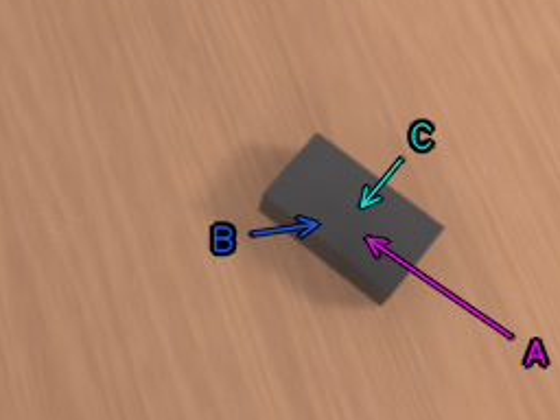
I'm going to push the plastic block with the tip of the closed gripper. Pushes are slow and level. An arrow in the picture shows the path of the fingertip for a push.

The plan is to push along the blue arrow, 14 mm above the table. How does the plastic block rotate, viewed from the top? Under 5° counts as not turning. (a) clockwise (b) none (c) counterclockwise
a
